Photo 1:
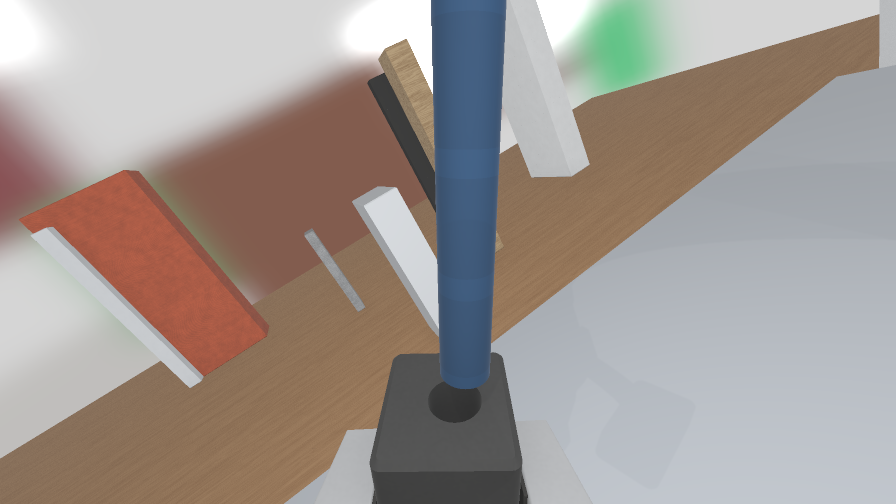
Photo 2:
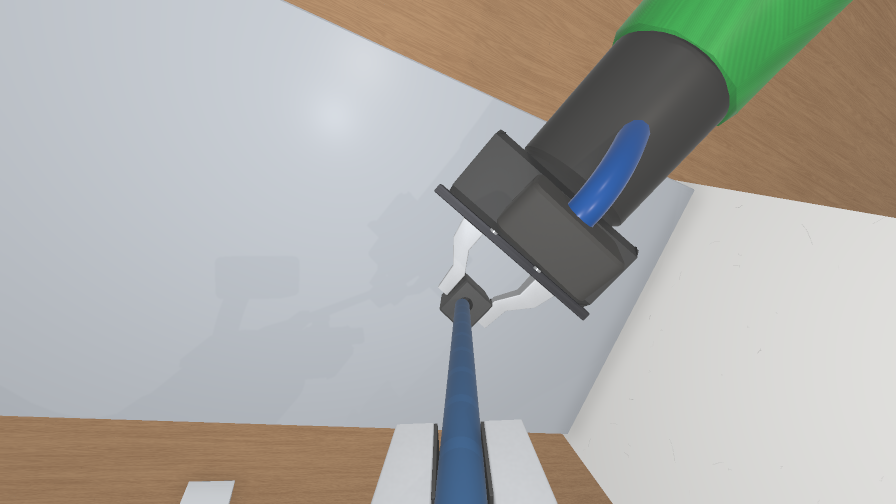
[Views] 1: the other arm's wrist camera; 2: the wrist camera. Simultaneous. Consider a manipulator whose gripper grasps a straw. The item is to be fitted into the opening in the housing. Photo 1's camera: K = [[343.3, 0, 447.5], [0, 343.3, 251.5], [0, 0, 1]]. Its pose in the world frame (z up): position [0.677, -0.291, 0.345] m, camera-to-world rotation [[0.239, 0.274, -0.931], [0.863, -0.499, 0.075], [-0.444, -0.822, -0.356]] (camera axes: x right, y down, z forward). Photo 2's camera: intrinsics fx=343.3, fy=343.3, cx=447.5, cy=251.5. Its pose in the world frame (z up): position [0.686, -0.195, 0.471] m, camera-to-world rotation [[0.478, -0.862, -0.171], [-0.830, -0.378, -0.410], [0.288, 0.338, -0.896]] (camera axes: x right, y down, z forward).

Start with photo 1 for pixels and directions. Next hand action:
Move the straw 1.8 mm to the left and 0.9 mm toward the viewer. Then push it straight in.
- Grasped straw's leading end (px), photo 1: (464, 370)
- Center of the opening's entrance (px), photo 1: (454, 399)
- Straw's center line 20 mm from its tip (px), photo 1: (465, 260)
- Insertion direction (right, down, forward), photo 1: [0.03, 0.91, 0.41]
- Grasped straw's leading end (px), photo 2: (462, 305)
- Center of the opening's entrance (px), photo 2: (465, 304)
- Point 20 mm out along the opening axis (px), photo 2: (466, 312)
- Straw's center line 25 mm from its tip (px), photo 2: (462, 316)
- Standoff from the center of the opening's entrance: 5.6 mm
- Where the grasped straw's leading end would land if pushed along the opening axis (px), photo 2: (461, 303)
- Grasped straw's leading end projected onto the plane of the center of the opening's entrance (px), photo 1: (465, 395)
